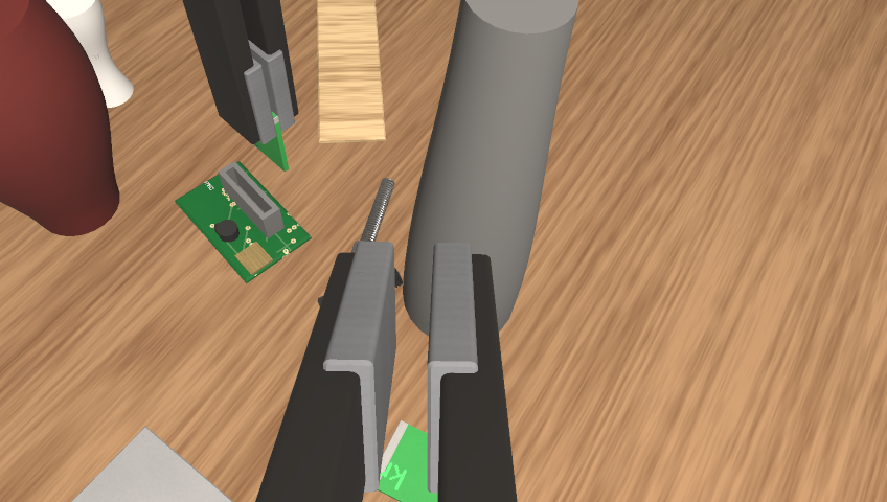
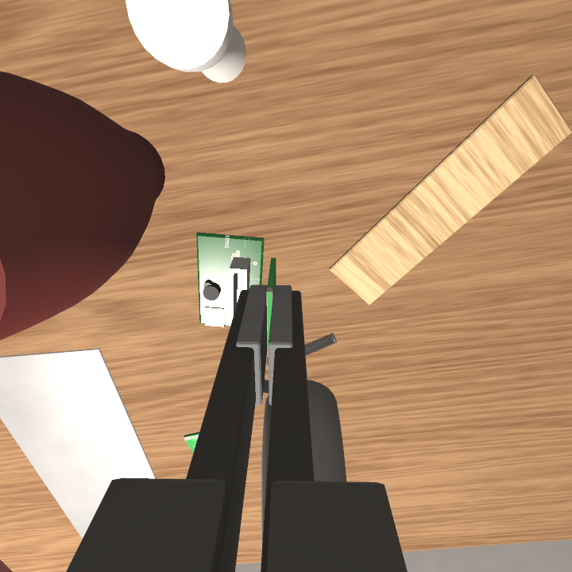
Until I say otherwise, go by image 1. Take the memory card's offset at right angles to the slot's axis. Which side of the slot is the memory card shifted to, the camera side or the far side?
The far side, 15.1 mm.
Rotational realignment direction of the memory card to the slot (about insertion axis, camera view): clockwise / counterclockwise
clockwise
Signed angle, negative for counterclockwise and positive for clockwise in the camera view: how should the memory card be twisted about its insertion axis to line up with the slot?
4°
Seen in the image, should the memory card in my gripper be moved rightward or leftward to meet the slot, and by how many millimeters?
Leftward, 10.7 mm
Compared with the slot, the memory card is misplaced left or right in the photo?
Right
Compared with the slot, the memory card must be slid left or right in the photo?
Left
